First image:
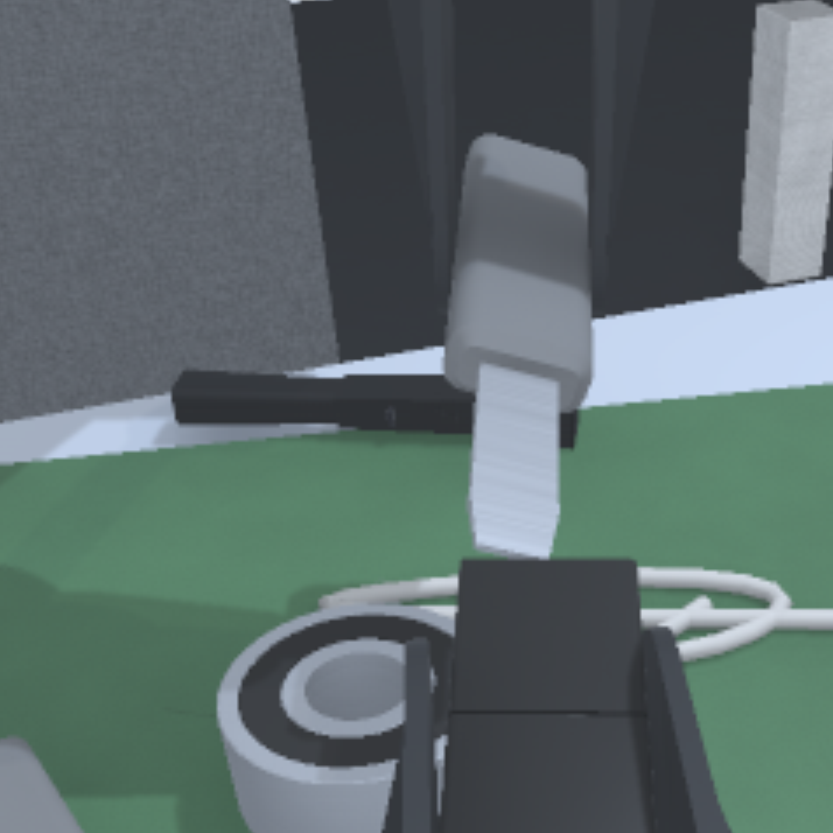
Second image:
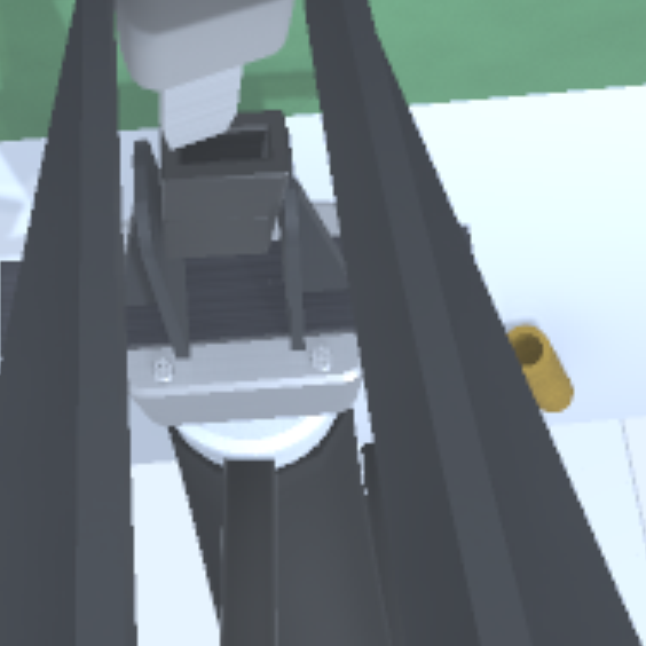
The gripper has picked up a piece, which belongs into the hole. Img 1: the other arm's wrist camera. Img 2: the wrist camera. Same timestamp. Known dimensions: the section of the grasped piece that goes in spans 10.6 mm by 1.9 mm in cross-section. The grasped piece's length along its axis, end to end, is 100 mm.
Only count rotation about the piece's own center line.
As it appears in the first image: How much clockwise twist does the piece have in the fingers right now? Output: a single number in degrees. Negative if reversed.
+16
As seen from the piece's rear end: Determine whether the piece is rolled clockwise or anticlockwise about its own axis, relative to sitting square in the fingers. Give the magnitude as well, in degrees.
anticlockwise, 16°
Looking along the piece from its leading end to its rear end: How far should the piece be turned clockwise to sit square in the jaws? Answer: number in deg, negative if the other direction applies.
-16
